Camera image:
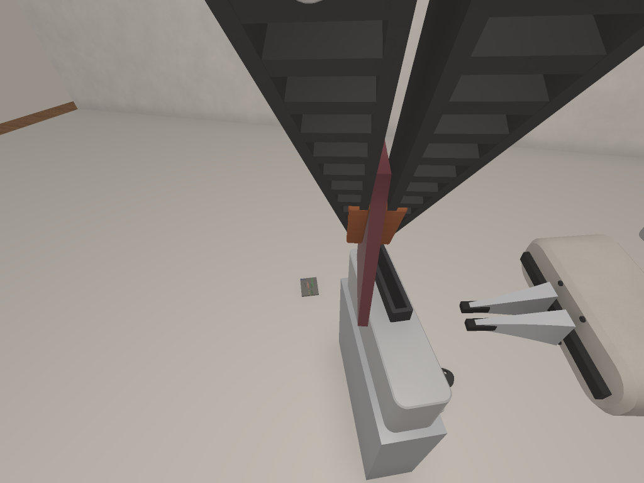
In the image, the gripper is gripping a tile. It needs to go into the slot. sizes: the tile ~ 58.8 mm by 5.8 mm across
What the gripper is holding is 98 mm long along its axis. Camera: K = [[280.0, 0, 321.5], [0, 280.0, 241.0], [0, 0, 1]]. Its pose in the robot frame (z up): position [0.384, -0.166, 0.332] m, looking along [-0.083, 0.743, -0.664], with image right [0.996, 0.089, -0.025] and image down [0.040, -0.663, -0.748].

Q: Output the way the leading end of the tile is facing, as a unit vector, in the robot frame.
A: [0.00, 0.02, -1.00]
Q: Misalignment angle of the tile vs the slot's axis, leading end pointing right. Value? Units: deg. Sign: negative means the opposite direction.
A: 0
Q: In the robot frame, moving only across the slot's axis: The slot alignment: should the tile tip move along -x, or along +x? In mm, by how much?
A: +x, 18.2 mm
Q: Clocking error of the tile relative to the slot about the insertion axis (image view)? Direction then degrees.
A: CW 13 deg
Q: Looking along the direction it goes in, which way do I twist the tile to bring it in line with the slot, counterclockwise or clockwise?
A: Twist it 13° counterclockwise.
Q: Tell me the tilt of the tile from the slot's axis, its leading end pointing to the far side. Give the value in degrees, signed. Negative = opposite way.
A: 1
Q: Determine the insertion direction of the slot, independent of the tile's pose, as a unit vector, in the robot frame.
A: [0.00, 0.00, -1.00]
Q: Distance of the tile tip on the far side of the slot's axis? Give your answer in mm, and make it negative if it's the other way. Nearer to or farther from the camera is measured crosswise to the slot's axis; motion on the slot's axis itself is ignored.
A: -20.4
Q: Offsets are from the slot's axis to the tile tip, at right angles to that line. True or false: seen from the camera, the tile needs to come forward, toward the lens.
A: False
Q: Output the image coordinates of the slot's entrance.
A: [386, 272]
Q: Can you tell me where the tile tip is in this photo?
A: [361, 286]
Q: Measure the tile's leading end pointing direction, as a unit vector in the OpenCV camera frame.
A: [0.03, 0.74, 0.67]
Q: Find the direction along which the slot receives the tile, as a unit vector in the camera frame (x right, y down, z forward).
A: [0.03, 0.75, 0.66]
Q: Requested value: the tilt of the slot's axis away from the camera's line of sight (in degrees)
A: 43°
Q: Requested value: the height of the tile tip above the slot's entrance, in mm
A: 4.8 mm
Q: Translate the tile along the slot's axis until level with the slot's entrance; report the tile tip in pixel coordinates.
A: [361, 290]
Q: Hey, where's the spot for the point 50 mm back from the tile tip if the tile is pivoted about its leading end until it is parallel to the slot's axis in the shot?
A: [368, 226]
